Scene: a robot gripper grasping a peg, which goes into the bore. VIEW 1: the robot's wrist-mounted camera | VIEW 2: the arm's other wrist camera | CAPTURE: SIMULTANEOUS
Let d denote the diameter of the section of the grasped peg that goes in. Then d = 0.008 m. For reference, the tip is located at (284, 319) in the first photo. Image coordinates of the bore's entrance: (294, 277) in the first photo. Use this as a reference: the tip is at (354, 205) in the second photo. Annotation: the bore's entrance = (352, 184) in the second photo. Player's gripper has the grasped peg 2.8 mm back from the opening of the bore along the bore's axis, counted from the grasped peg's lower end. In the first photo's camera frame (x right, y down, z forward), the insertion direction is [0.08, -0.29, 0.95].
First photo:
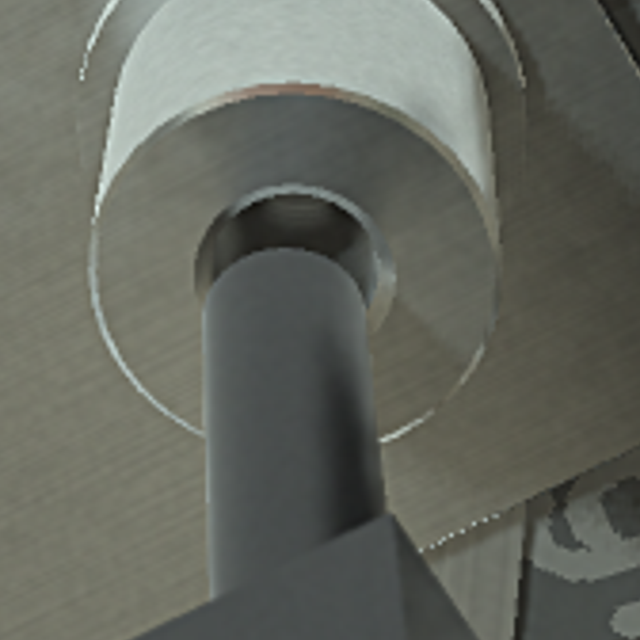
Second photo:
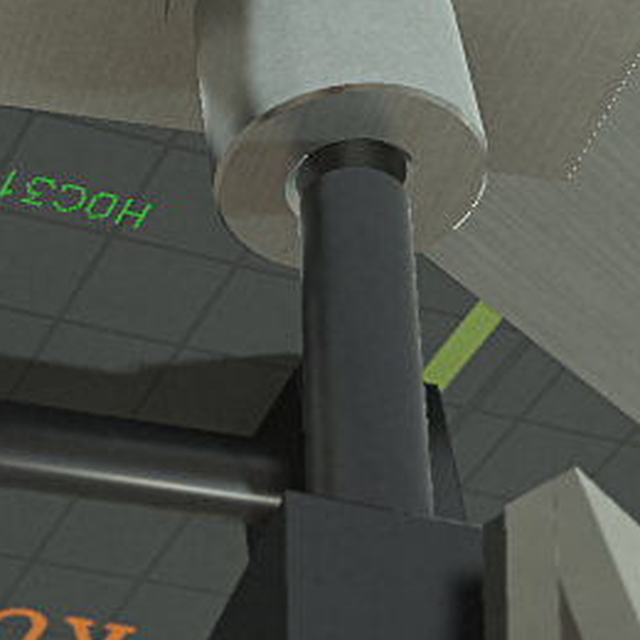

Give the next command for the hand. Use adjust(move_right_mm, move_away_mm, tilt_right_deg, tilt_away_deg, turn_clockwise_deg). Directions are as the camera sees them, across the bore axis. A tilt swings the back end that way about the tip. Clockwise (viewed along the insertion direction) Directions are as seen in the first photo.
adjust(0.4, -0.9, -4, -5, 0)
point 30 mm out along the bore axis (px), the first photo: (280, 607)
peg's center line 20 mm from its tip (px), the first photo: (300, 569)
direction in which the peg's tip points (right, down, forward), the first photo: [0.02, -0.37, 0.93]
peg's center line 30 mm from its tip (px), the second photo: (372, 565)
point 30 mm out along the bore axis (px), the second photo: (417, 539)
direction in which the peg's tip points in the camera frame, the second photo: [0.01, -0.65, 0.76]
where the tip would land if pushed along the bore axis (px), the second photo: (349, 176)
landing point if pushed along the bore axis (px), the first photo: (285, 293)
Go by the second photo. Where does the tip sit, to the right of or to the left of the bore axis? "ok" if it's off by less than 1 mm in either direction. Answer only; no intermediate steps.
ok
